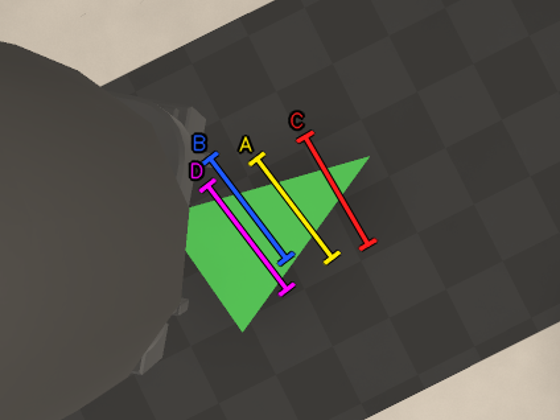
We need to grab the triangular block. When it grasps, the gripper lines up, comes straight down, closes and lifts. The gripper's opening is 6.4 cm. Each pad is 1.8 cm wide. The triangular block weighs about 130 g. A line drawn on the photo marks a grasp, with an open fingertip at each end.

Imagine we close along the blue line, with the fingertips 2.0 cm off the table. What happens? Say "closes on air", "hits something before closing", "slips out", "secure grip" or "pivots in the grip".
hits something before closing
